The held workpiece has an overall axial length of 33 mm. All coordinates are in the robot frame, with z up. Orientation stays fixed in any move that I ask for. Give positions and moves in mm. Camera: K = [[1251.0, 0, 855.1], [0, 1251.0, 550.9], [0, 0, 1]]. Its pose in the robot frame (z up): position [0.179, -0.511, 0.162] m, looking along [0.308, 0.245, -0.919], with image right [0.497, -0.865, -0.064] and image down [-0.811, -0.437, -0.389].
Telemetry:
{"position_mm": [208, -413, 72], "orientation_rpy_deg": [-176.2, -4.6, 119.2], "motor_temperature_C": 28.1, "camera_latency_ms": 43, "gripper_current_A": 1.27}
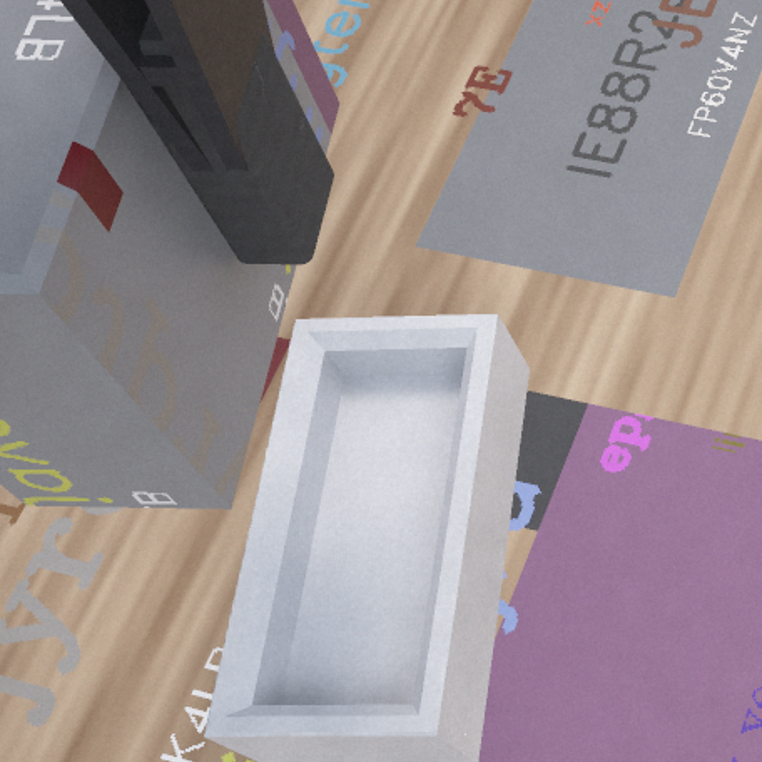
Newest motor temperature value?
28.1 C

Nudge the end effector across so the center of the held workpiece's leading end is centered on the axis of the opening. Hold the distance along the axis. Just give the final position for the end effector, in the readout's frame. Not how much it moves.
[204, -411, 72]
